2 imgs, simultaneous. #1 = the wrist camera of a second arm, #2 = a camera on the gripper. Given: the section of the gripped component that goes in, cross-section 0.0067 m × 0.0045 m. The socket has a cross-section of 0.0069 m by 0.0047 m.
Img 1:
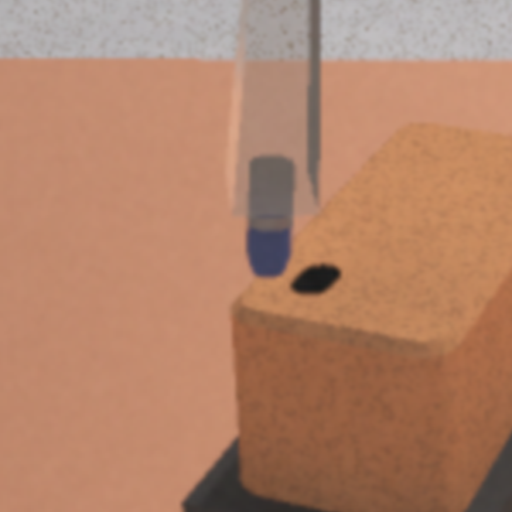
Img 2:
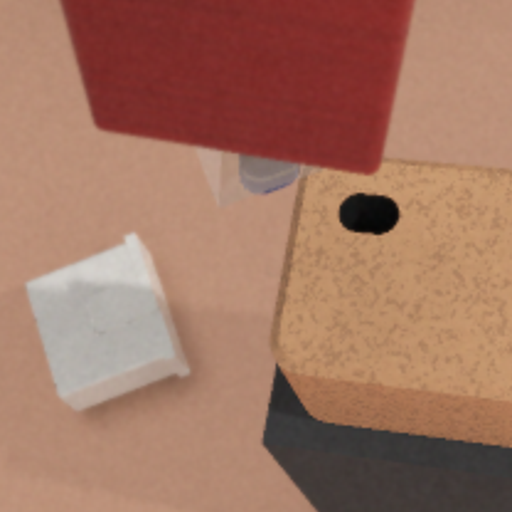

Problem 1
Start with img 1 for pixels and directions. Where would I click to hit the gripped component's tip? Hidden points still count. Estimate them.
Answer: (267, 269)
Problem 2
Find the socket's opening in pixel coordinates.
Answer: (316, 279)
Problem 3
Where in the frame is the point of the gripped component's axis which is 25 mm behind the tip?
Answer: (278, 34)
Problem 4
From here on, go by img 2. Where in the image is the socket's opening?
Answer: (368, 213)
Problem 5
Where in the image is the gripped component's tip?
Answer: (269, 177)
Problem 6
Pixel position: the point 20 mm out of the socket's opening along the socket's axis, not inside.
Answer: (345, 136)
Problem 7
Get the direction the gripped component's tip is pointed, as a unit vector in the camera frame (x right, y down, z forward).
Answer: [0.00, 0.25, 0.97]
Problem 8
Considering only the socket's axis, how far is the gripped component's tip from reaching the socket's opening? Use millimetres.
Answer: 6.9 mm
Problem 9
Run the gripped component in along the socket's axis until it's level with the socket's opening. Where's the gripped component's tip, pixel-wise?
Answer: (280, 202)
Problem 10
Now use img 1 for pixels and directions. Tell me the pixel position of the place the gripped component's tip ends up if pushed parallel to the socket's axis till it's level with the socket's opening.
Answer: (270, 327)
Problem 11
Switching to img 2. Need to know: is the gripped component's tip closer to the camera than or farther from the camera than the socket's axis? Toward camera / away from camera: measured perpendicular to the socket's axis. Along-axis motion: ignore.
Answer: Farther
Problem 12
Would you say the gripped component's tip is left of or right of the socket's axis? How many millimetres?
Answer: Left, 8.8 mm
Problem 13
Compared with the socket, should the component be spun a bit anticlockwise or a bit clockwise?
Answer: clockwise
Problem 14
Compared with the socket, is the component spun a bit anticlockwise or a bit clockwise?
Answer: anticlockwise
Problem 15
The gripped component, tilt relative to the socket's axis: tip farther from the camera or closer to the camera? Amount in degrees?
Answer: Farther, 5°
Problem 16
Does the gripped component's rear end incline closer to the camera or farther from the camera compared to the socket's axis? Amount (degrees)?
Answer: Closer, 5°
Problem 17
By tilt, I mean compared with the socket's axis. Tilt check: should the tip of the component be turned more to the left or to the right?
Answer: right
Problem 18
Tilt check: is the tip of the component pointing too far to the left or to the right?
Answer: left
